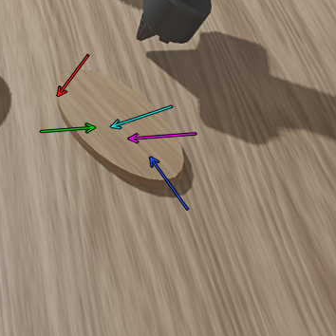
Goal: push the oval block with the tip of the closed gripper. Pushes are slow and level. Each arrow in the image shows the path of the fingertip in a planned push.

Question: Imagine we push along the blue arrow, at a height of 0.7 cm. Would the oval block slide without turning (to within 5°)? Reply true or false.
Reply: true
